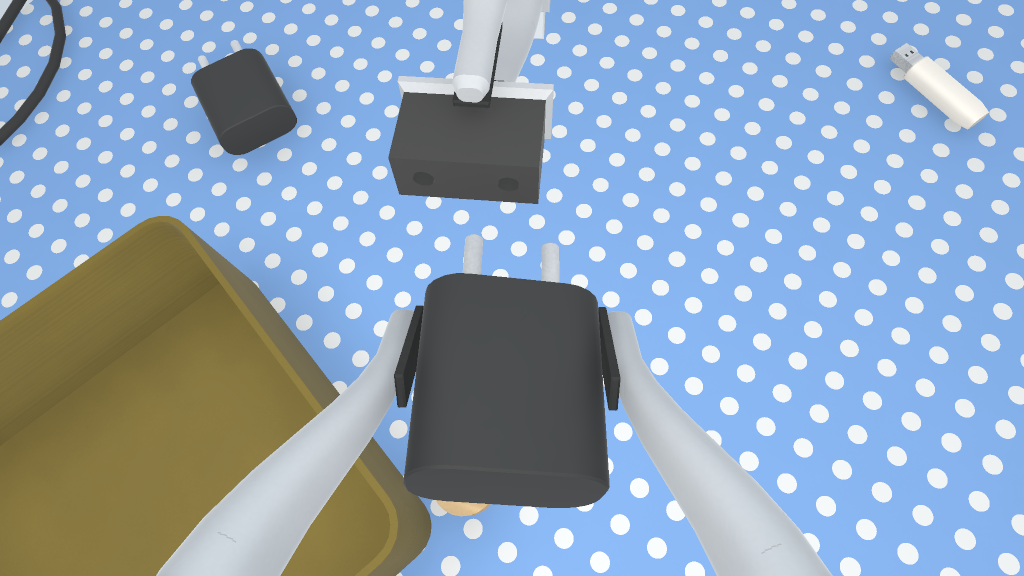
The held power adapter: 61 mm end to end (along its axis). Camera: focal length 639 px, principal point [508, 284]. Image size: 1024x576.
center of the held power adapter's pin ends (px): [512, 242]
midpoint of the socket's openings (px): [465, 181]
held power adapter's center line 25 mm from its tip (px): [510, 330]
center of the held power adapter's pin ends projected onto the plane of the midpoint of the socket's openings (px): [513, 235]
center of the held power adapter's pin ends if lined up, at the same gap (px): [464, 189]

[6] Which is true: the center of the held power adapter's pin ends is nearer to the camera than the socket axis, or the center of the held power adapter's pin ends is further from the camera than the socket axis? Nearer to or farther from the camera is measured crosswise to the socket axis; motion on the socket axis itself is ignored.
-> further

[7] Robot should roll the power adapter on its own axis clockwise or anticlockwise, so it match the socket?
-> anticlockwise

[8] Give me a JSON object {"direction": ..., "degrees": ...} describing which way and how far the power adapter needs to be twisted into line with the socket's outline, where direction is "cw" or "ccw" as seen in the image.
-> {"direction": "ccw", "degrees": 9}

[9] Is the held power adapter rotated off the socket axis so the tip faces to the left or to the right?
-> left

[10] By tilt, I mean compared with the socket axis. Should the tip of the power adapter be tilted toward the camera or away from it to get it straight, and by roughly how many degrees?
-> Toward the camera, 7°

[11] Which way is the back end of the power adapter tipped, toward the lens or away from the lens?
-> Toward the lens

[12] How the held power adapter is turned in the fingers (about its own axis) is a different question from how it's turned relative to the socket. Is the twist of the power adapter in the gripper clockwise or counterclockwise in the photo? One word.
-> clockwise

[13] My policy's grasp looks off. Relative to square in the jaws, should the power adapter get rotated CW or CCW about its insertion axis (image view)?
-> CCW
